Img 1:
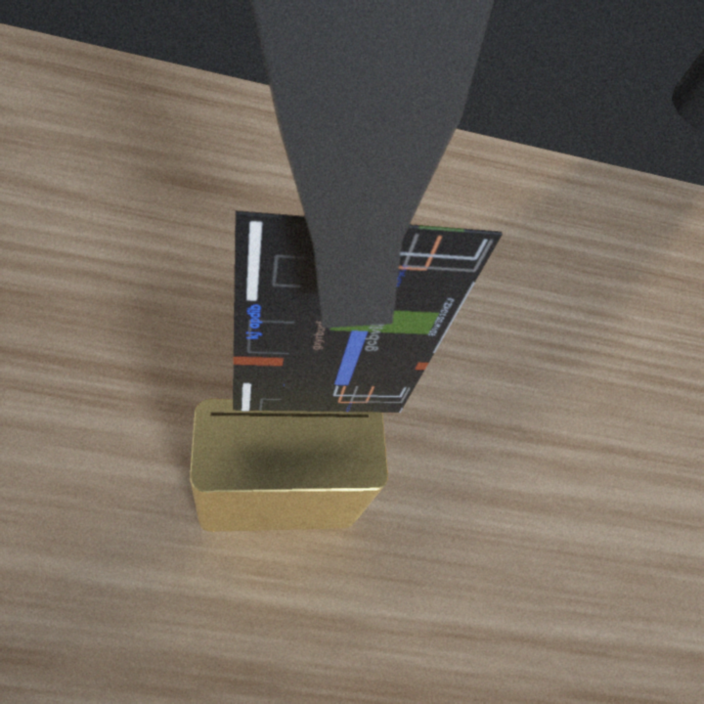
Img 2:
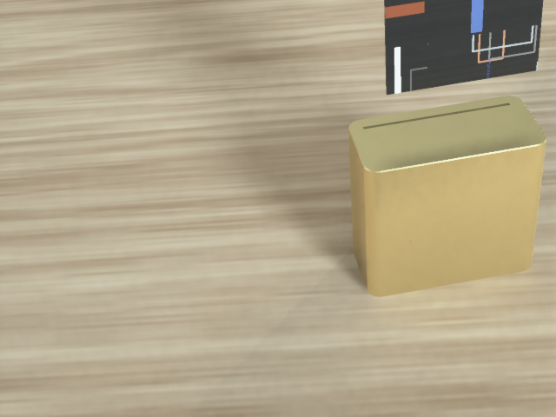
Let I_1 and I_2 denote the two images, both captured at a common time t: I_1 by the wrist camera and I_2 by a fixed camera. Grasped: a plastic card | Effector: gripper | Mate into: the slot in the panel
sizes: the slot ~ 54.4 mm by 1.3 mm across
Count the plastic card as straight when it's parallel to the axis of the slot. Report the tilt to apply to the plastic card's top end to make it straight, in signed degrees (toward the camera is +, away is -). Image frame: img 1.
+3°
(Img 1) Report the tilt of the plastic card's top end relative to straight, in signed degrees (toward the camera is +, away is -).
-3°
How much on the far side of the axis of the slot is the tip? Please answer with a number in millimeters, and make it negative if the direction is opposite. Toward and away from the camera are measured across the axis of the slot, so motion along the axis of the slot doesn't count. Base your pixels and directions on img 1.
-2.8
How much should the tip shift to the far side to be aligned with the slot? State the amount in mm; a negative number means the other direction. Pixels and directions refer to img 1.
2.8
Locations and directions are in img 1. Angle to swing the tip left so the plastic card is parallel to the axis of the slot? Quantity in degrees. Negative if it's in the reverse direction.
1
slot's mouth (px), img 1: [291, 415]
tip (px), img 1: [318, 410]
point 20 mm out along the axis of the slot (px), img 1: [297, 390]
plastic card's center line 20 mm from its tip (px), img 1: [327, 380]
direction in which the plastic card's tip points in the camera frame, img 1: [-0.18, 0.52, 0.83]
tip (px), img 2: [462, 82]
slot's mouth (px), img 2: [436, 116]
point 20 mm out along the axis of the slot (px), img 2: [438, 68]
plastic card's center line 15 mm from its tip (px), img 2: [463, 43]
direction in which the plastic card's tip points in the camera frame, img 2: [0.09, 0.80, 0.60]
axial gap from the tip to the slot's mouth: 15.9 mm
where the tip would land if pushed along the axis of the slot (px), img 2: [460, 120]
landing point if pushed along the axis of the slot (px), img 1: [312, 428]
